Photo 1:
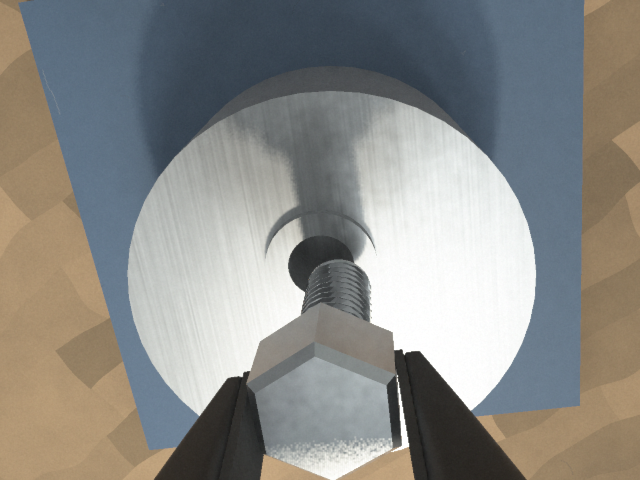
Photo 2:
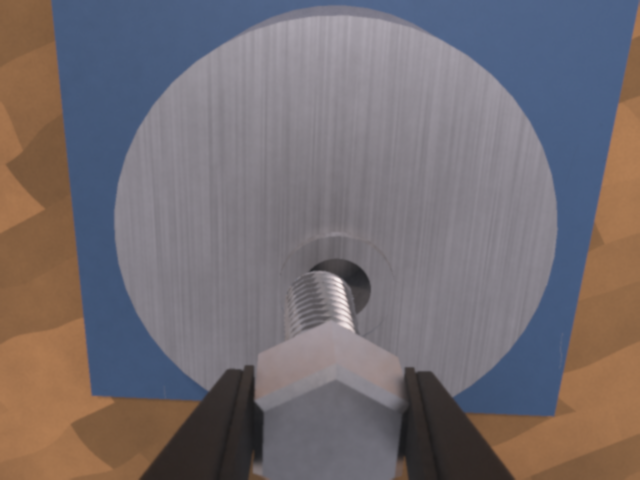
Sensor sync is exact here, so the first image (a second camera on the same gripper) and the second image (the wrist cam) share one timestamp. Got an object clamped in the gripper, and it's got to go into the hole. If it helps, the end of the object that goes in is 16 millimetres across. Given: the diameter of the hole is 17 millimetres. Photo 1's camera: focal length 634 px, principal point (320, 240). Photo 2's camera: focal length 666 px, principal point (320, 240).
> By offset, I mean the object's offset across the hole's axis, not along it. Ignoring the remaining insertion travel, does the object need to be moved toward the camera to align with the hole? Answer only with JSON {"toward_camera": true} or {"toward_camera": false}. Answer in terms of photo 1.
{"toward_camera": true}
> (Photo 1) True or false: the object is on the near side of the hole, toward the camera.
False
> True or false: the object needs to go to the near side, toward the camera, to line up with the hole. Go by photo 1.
True
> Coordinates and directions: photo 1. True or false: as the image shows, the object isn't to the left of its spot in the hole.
True
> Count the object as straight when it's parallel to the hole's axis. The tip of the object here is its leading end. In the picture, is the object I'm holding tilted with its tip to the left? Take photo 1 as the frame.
No
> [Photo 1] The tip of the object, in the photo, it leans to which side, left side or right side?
right
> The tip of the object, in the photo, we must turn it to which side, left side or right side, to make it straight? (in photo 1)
left
